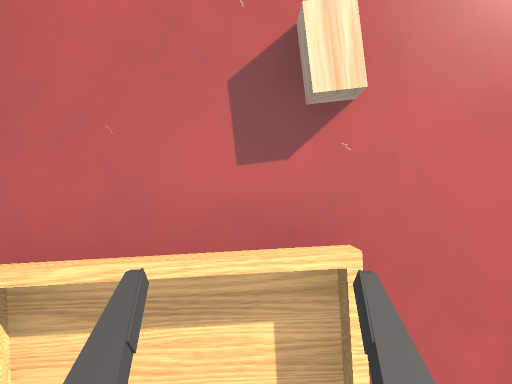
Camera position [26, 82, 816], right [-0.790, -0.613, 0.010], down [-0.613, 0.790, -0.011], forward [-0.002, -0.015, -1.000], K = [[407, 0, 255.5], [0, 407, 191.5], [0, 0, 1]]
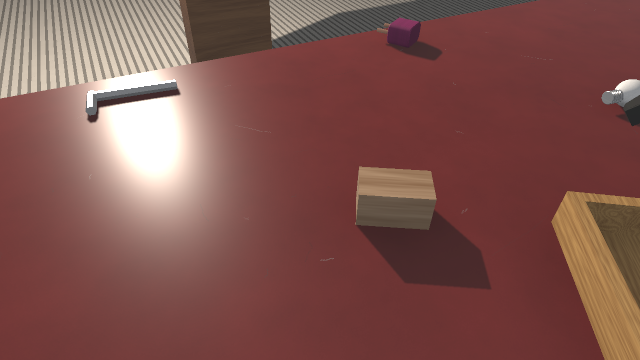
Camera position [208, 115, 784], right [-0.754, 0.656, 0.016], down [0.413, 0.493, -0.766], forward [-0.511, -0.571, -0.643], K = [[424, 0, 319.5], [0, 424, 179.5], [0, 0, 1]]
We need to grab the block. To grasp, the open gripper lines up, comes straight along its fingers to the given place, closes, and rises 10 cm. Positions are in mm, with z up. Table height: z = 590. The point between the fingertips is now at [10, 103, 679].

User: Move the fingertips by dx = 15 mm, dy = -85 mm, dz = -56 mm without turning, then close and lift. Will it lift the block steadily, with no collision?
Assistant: No

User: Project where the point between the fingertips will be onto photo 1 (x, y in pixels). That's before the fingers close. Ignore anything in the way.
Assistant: [336, 92]

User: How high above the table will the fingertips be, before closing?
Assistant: 33 mm

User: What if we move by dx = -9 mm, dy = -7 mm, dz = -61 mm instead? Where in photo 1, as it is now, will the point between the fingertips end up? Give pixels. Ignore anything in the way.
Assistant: [274, 250]
